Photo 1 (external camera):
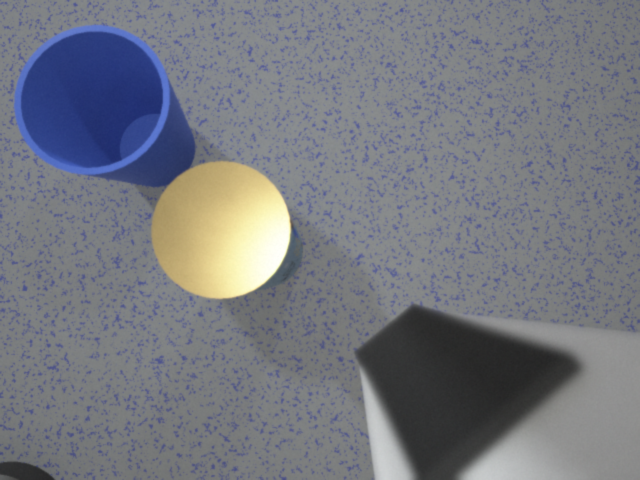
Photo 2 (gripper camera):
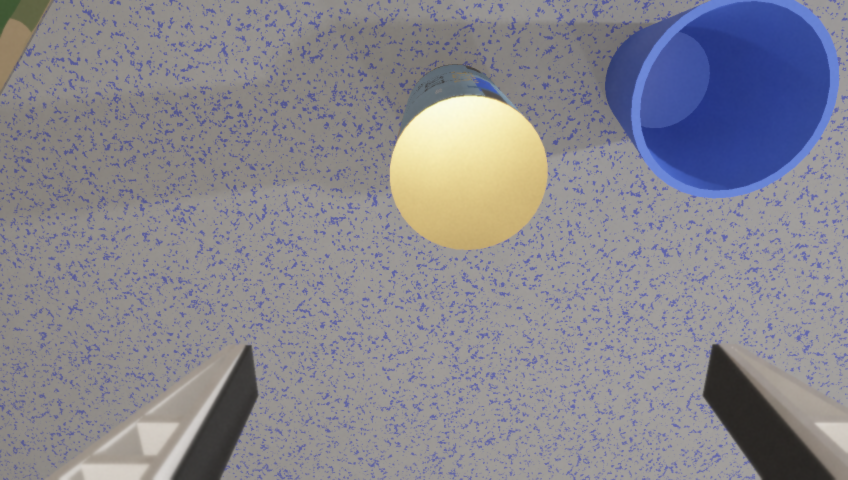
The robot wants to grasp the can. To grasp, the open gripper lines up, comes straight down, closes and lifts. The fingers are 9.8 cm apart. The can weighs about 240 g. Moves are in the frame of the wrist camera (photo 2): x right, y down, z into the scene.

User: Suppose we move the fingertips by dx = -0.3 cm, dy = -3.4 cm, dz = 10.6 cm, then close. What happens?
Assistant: A finger catches its edge, and pushes it aside.

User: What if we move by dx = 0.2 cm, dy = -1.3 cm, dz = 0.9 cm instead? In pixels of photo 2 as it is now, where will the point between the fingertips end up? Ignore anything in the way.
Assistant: (484, 305)

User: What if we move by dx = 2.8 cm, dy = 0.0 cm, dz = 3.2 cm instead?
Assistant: (569, 343)

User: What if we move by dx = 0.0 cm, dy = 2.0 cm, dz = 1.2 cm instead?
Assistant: (474, 444)

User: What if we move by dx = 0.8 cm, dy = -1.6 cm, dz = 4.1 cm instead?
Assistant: (494, 283)
